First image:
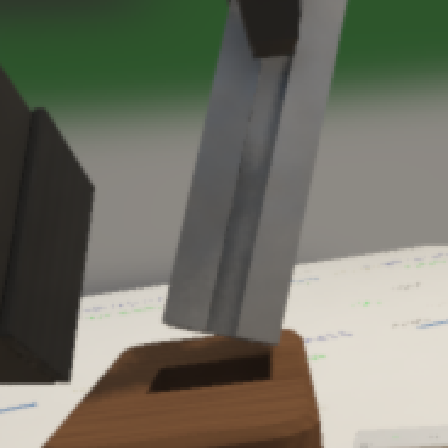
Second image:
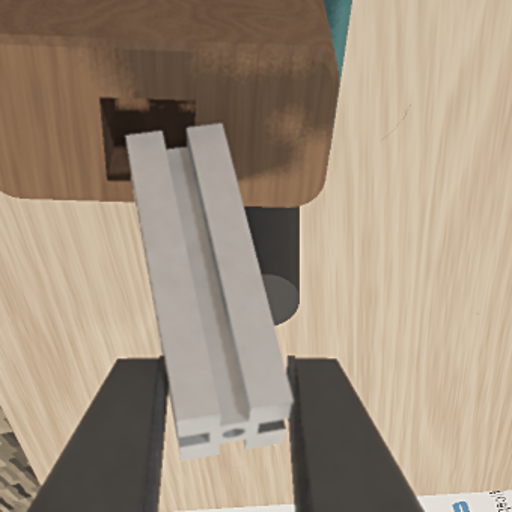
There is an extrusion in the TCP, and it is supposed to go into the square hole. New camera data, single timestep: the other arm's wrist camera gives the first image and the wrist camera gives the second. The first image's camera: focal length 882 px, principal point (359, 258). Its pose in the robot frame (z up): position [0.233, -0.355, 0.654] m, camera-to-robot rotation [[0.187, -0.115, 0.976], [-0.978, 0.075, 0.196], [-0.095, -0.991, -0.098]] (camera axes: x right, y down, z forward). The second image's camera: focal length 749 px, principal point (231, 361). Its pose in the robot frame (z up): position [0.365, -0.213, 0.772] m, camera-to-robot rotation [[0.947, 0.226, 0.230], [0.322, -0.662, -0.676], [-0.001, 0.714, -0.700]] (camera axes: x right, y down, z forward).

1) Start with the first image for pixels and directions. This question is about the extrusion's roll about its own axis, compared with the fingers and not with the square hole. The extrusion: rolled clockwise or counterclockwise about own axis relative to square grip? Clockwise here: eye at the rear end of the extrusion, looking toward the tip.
Clockwise
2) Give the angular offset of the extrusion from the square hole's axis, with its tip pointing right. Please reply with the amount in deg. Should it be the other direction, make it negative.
-18
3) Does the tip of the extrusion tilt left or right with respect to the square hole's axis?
Left
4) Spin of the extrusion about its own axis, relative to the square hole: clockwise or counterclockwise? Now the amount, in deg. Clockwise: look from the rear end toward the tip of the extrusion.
2 degrees counterclockwise
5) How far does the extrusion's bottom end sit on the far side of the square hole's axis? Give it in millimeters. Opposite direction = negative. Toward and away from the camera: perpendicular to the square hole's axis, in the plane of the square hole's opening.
6
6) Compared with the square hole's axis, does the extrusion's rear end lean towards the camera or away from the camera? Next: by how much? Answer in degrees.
11 degrees away
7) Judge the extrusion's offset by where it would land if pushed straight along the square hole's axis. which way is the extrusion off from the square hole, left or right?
right
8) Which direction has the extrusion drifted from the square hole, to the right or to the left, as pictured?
It has drifted to the right.
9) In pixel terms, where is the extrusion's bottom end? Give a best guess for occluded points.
(220, 335)
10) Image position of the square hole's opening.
(212, 373)
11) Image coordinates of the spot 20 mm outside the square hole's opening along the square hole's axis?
(199, 258)
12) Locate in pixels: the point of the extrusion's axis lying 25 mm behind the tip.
(248, 201)
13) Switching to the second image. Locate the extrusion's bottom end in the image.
(176, 162)
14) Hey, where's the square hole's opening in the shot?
(149, 142)
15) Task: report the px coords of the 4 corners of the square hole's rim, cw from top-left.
(99, 97), (195, 100), (195, 183), (106, 181)
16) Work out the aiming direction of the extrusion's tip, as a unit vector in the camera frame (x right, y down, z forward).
[-0.20, -0.88, 0.44]
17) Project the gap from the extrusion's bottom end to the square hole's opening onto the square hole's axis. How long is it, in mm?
5 mm
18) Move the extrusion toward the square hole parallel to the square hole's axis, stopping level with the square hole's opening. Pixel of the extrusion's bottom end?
(177, 150)
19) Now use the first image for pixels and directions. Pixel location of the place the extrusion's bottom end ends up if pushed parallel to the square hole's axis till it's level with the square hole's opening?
(224, 364)
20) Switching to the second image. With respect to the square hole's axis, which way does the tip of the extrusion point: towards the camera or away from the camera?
Towards
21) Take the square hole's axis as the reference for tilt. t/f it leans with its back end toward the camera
false
